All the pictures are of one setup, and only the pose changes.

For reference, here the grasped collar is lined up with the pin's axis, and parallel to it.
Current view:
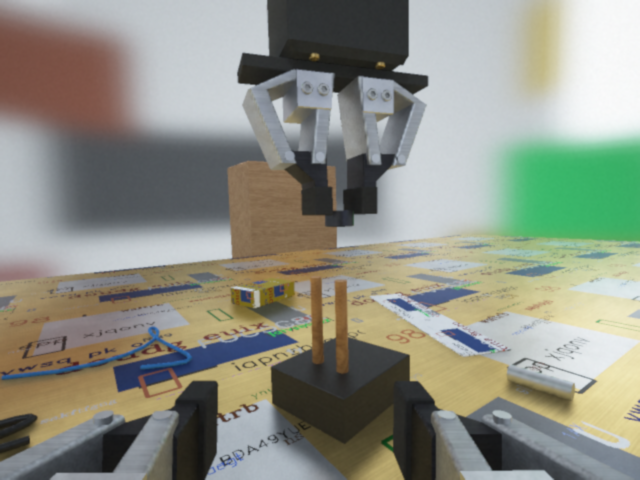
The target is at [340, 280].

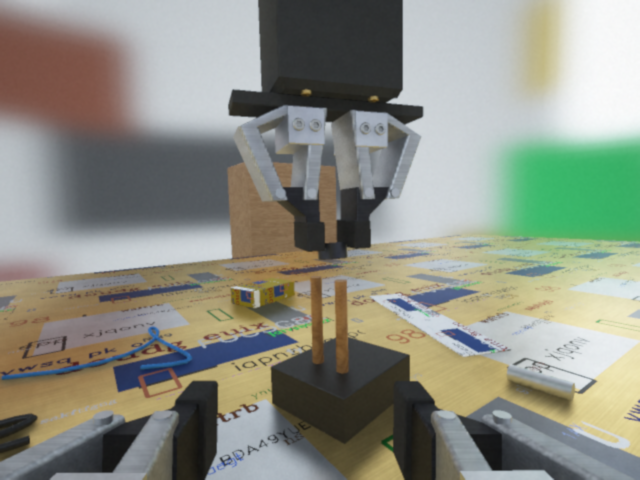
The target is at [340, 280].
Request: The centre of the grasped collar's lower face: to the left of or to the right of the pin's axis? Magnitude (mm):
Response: left, 3.9 mm

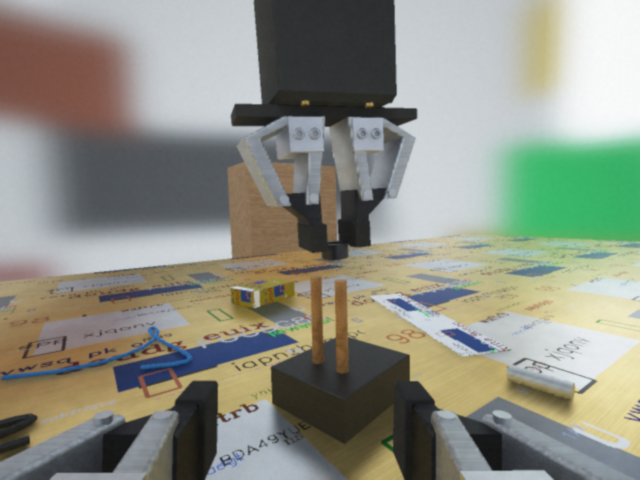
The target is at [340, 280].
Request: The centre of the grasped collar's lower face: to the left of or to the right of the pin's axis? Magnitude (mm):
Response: left, 2.9 mm

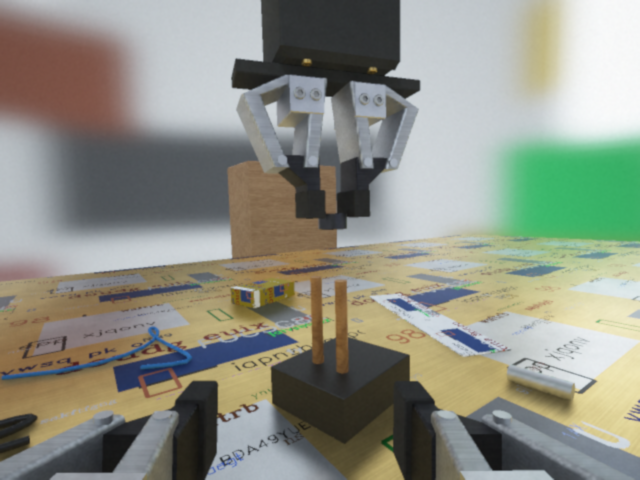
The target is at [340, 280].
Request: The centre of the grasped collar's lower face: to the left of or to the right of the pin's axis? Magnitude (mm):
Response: left, 3.7 mm

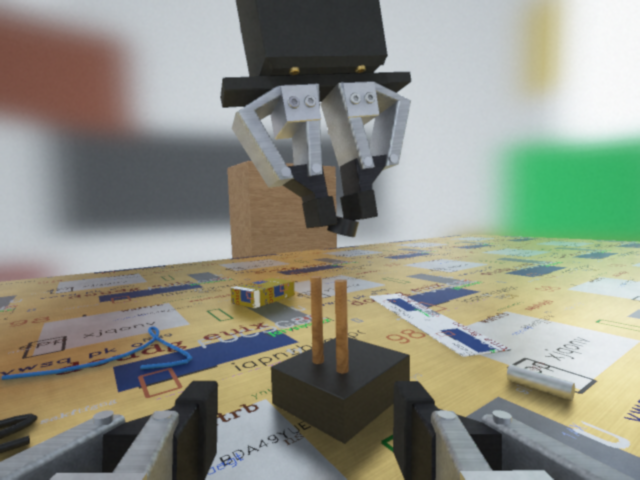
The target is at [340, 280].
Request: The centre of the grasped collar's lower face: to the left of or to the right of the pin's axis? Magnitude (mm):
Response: right, 0.7 mm

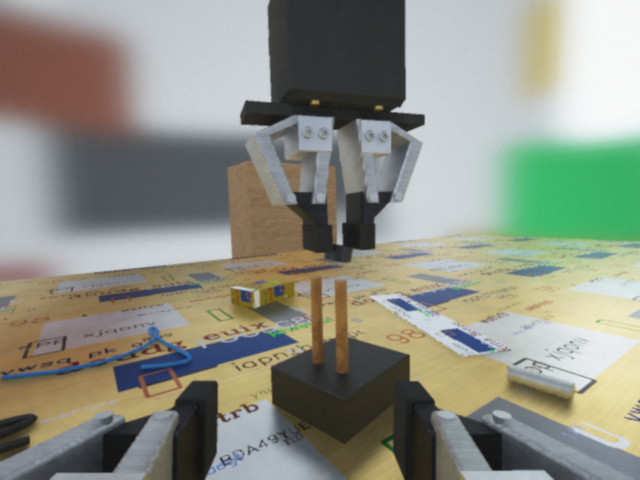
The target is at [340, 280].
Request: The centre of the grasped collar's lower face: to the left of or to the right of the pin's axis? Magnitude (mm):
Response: left, 1.6 mm

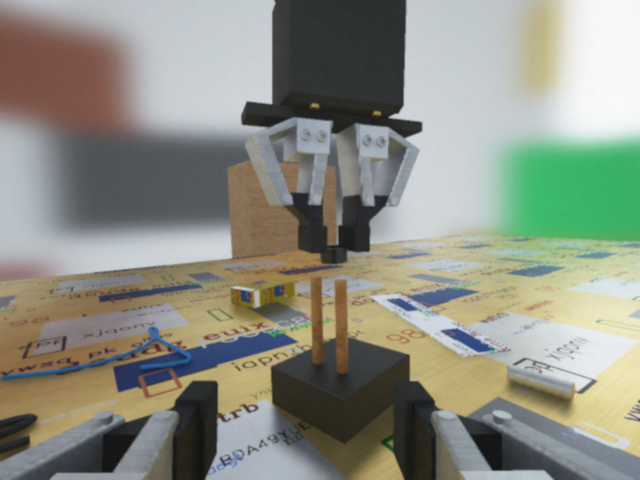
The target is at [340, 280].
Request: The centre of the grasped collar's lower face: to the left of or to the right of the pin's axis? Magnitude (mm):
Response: left, 3.4 mm

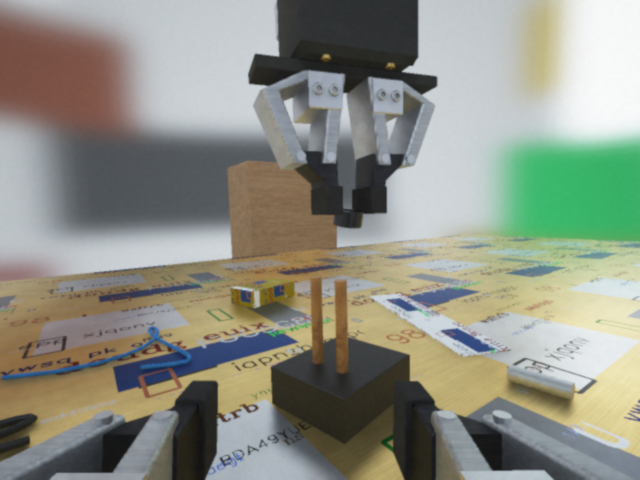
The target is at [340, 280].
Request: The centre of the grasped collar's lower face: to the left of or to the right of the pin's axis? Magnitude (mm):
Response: right, 4.2 mm
